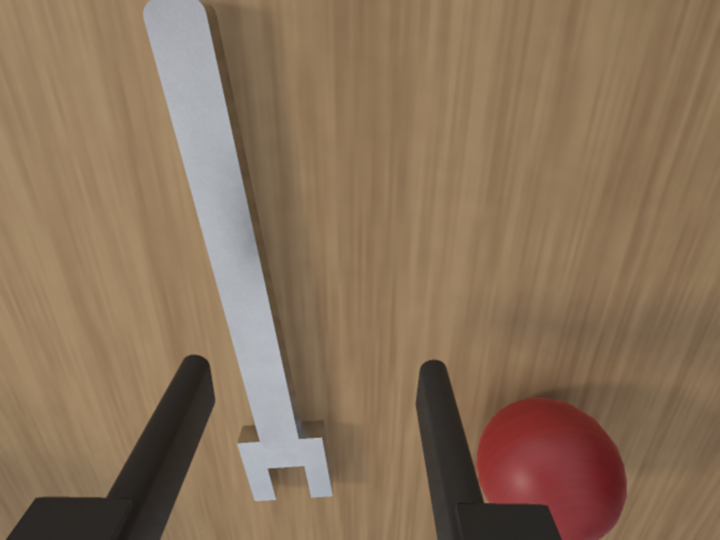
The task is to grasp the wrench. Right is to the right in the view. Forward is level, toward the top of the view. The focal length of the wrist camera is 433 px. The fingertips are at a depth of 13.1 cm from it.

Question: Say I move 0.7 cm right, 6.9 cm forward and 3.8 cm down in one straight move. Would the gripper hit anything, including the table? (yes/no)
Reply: no

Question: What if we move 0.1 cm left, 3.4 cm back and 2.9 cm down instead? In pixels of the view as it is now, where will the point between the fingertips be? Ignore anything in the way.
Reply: [322, 398]

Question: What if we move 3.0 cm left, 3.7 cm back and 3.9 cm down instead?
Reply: [256, 386]

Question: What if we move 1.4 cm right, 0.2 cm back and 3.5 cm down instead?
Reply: [361, 320]

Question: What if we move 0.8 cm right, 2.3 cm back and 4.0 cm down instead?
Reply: [347, 357]

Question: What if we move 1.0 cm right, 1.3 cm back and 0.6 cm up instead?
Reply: [348, 426]

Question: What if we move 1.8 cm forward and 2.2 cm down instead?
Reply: [319, 293]

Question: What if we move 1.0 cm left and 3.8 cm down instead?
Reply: [299, 313]

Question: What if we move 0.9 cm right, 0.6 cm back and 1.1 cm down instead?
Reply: [345, 373]
